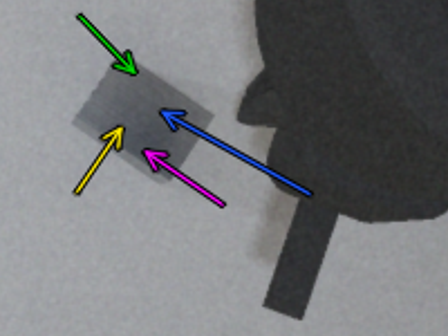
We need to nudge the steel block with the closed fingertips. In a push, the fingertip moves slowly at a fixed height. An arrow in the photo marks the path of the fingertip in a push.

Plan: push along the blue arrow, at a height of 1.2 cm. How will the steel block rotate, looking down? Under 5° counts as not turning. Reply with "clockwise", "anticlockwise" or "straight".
anticlockwise
